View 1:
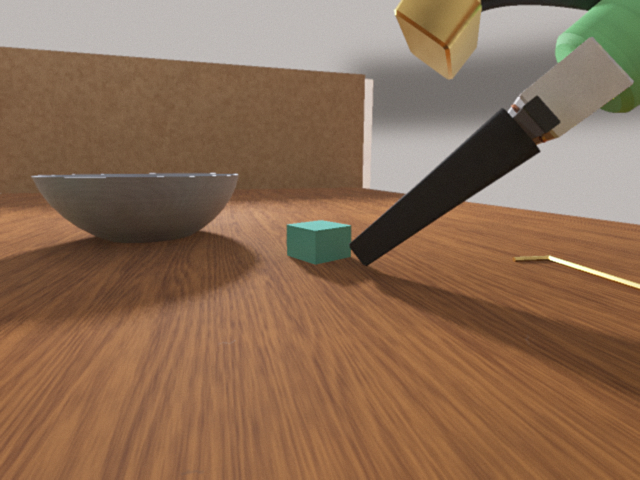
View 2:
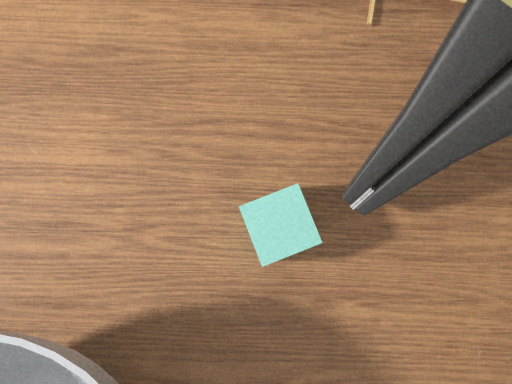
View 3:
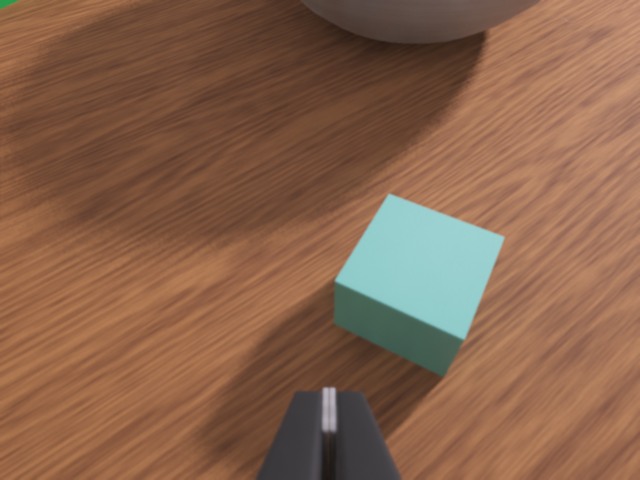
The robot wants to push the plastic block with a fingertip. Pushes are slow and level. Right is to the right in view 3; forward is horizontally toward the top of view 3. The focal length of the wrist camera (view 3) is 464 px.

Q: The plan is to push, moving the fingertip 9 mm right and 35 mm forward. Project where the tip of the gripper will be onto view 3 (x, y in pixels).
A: (358, 293)

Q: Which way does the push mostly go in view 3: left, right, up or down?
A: up

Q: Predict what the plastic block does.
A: It slides, and turns clockwise by about 20° (seen from above).

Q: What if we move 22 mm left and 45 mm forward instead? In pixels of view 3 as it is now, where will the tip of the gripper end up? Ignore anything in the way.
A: (254, 267)
